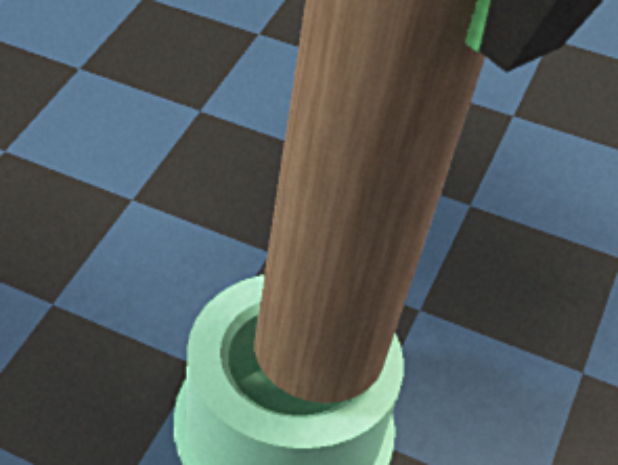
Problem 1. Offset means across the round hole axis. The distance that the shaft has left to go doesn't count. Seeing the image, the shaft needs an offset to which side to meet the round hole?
The left
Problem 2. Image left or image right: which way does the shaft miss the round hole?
Image right
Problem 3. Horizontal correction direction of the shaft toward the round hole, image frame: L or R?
L
